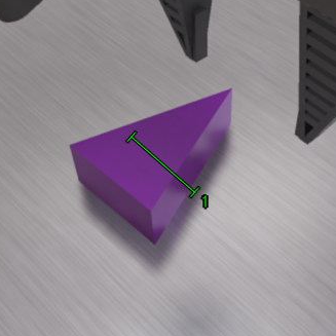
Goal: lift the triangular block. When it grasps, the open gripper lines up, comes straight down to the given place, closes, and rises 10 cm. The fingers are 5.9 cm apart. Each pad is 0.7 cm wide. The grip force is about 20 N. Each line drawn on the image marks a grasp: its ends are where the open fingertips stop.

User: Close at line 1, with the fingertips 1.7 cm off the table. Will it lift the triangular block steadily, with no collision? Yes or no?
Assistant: Yes
